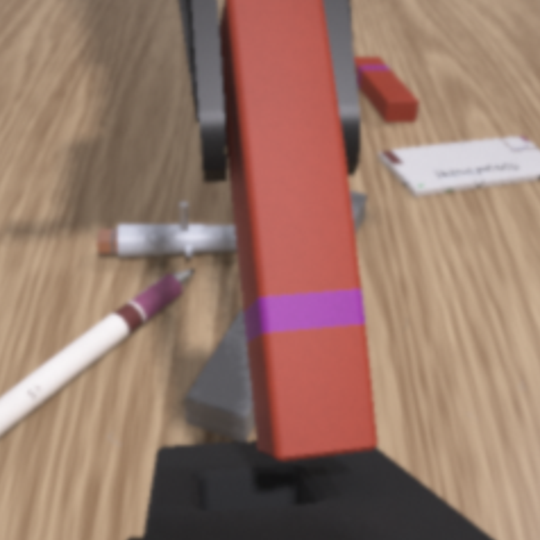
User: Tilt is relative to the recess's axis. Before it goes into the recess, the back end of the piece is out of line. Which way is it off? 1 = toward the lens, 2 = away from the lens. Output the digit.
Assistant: 2

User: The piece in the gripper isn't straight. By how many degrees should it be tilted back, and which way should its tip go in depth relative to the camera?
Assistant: 7°, tip away from the camera

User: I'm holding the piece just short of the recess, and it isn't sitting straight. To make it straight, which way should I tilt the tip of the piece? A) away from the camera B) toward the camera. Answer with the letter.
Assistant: A

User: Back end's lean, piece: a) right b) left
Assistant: b

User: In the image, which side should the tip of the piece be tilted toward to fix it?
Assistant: Left

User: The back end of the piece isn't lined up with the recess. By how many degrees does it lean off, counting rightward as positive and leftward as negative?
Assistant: -4°

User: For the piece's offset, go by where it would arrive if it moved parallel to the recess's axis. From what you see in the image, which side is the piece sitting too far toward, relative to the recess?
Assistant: The right

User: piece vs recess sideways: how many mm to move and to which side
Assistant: 7.0 mm, left

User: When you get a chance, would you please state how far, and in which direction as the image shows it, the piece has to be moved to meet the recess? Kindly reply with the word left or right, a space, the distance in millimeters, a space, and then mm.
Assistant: left 7.0 mm
